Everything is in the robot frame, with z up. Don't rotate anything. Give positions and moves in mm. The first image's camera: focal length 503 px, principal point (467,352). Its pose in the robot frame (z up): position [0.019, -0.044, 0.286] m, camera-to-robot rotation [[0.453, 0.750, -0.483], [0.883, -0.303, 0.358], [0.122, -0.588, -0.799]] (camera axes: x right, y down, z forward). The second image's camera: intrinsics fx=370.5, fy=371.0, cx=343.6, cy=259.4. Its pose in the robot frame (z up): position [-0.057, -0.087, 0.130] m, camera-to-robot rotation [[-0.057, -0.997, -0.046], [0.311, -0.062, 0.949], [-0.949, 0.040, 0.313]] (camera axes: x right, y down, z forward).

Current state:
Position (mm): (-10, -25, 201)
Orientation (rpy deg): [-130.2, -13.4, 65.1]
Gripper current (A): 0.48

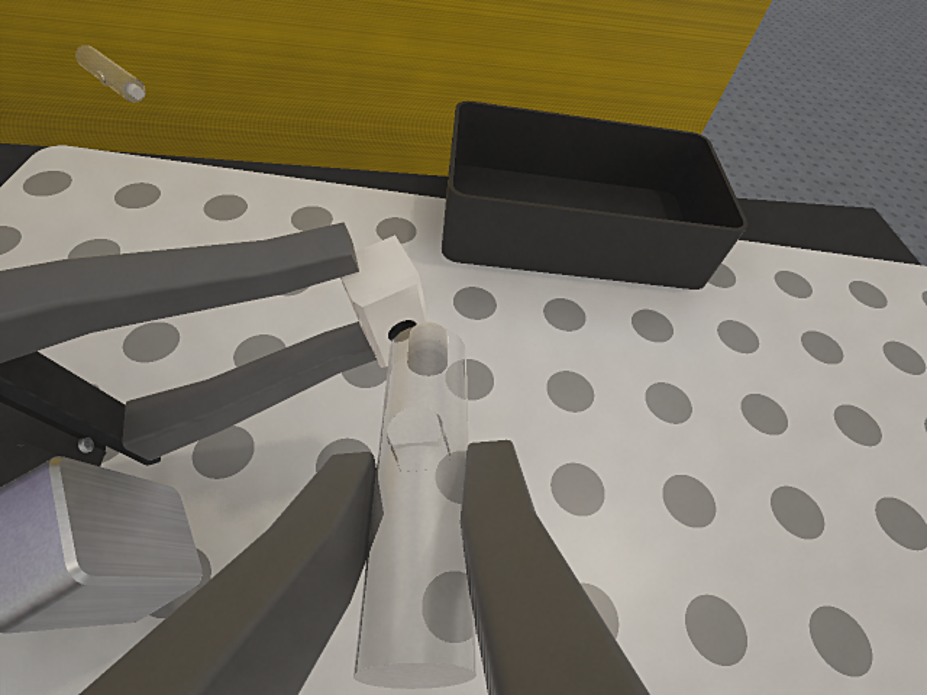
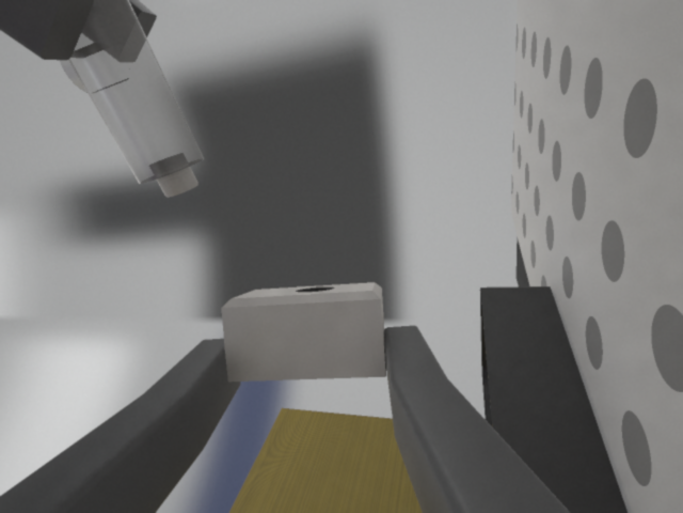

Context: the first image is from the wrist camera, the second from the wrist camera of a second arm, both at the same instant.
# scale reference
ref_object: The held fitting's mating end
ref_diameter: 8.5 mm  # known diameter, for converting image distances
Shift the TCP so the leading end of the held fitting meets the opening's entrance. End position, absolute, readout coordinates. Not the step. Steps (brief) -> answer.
Now at (-10, -25, 201)
Move by (-26, 6, -32)
x: -10 - 26 = -36
y: -25 + 6 = -19
z: 201 - 32 = 169
So: (-36, -19, 169)
